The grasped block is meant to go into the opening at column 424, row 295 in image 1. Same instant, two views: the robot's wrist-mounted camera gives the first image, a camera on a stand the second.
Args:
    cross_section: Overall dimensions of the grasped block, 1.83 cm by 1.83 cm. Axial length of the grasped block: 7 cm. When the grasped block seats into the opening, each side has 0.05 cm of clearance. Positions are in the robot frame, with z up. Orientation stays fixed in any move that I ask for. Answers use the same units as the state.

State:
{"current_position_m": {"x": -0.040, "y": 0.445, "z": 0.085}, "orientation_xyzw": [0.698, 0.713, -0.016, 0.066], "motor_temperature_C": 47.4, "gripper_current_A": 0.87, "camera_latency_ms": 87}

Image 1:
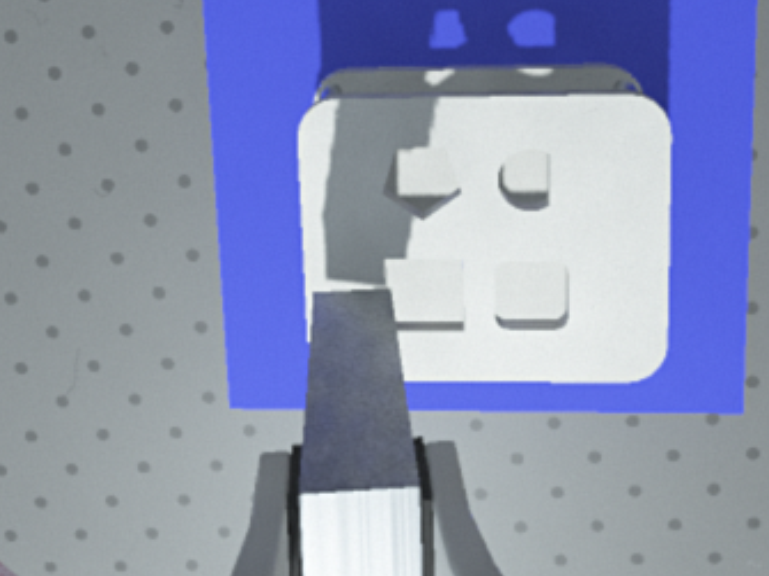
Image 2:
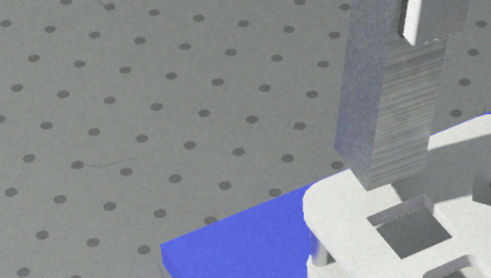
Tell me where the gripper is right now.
{"x": -0.040, "y": 0.445, "z": 0.085}
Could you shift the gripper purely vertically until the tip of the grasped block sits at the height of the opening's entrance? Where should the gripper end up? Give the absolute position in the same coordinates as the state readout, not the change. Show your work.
Now at {"x": -0.040, "y": 0.445, "z": 0.085}
Move by {"x": 0.000, "y": 0.000, "z": -0.012}
x: -0.040 + 0.000 = -0.040
y: 0.445 + 0.000 = 0.445
z: 0.085 - 0.012 = 0.073
Answer: {"x": -0.040, "y": 0.445, "z": 0.073}
